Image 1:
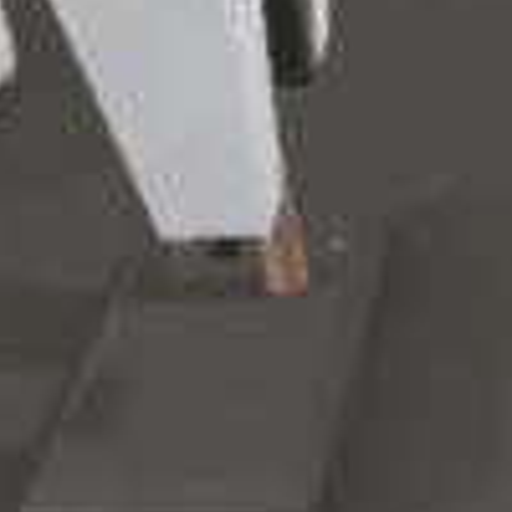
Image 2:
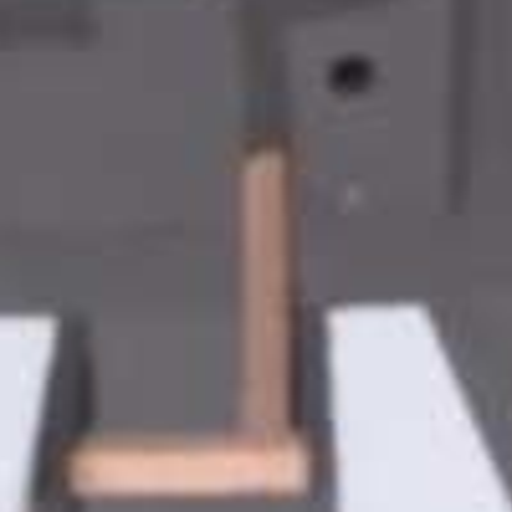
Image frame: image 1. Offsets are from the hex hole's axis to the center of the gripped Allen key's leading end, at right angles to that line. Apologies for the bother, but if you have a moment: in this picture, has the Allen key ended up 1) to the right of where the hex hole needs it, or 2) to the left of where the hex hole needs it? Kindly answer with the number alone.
1

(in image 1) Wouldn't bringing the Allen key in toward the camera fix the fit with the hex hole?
No

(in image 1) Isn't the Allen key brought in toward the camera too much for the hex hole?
Yes
